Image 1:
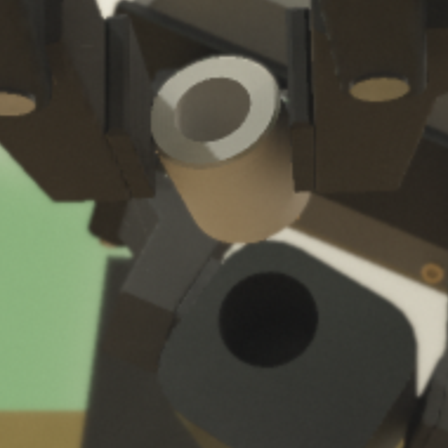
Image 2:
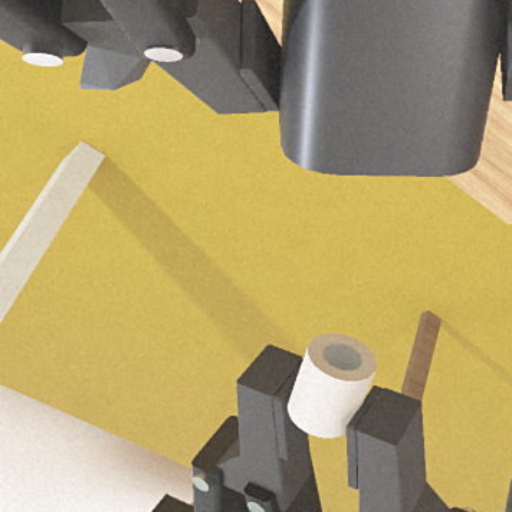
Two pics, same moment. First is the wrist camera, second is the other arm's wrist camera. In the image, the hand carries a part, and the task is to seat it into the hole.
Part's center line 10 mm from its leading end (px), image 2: (328, 395)
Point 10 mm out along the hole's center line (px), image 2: (341, 188)
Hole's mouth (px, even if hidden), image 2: (346, 138)
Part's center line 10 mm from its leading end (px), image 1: (225, 137)
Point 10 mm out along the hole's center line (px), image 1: (260, 297)
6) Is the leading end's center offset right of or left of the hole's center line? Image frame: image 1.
Right
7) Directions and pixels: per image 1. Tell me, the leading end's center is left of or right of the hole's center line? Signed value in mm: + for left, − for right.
-3
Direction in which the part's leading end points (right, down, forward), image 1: [0.24, 0.47, 0.85]
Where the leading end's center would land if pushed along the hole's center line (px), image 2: (365, 143)
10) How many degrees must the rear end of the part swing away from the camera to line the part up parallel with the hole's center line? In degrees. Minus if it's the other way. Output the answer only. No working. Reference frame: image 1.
-12.5
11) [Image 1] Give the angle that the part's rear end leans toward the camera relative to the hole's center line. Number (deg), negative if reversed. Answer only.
-12.5
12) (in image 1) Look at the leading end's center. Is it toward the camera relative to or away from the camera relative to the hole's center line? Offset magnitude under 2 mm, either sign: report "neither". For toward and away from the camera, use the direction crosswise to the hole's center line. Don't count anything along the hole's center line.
neither
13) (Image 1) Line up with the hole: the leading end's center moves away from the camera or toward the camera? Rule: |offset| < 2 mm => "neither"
neither
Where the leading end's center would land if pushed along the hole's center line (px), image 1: (291, 320)
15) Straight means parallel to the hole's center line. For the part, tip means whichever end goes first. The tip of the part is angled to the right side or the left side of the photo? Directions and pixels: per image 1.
It is angled to the right side.
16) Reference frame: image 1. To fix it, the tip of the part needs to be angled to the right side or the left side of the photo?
It needs to be angled to the left side.
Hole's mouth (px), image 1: (268, 319)
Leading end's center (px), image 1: (250, 189)
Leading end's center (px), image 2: (342, 356)
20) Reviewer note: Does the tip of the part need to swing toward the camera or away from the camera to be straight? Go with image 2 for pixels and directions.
The tip needs to swing 6.2° toward the camera.
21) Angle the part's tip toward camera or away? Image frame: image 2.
toward
